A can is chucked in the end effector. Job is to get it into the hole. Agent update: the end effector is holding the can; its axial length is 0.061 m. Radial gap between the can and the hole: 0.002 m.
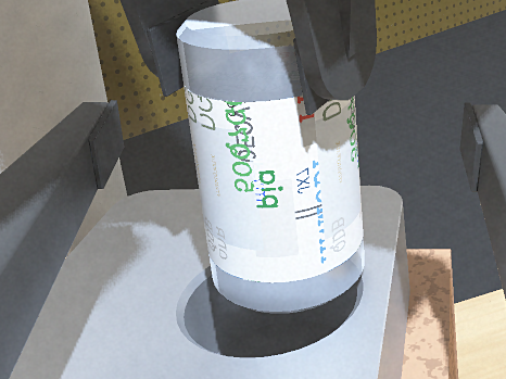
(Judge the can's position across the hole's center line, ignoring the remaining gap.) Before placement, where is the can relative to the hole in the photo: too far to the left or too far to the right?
It's too far to the right.
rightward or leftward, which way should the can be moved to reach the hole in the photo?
leftward
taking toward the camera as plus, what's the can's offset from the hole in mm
-5.3 mm
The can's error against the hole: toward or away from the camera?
Away
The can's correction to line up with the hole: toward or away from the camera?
Toward
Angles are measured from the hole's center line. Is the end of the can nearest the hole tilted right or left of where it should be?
left
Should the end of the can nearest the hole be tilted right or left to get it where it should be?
right
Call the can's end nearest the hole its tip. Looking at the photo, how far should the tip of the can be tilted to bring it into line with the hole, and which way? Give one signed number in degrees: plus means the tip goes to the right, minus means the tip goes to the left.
2°
